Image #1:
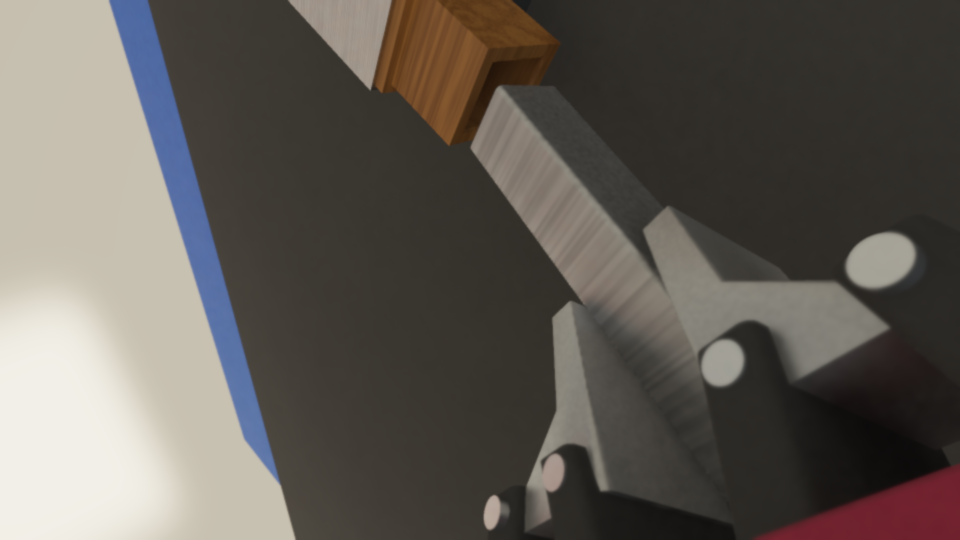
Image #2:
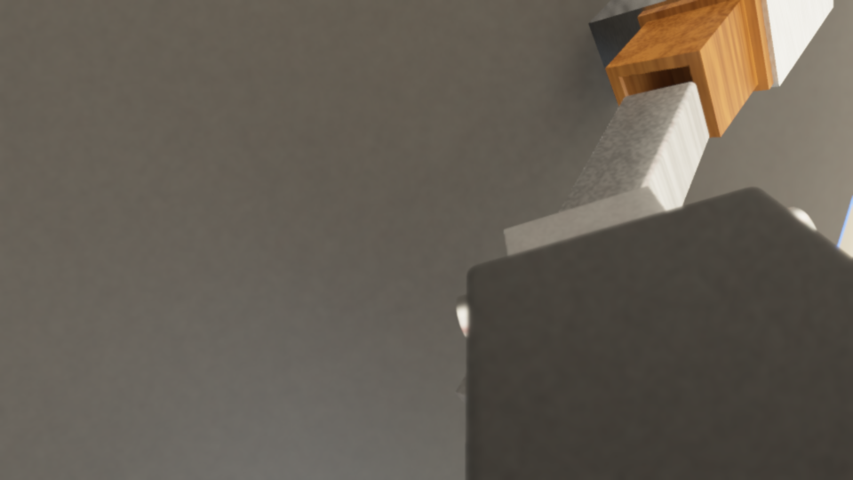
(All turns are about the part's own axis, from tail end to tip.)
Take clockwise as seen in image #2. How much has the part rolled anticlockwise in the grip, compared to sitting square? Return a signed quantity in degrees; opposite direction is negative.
11.0

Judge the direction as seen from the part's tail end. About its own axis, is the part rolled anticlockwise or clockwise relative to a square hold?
Anticlockwise

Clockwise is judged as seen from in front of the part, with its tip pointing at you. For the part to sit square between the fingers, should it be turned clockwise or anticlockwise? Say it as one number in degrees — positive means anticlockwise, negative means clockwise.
11.0

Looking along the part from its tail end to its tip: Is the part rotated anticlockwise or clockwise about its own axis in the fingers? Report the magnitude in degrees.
11.0° anticlockwise
